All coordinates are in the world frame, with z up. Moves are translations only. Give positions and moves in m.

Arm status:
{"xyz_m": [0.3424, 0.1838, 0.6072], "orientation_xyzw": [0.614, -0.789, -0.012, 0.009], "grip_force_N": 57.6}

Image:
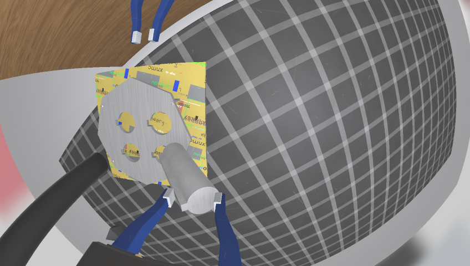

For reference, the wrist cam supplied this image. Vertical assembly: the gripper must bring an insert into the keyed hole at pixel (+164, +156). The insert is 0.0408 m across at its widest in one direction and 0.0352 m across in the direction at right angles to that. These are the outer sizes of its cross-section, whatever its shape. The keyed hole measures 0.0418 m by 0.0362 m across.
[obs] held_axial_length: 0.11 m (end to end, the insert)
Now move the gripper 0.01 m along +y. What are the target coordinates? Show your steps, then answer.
Now at [0.3424, 0.1838, 0.6072]
Move by [0.0000, 0.0100, 0.0000]
x: 0.3424 + 0.0000 = 0.3424
y: 0.1838 + 0.0100 = 0.1938
z: 0.6072 + 0.0000 = 0.6072
So: [0.3424, 0.1938, 0.6072]
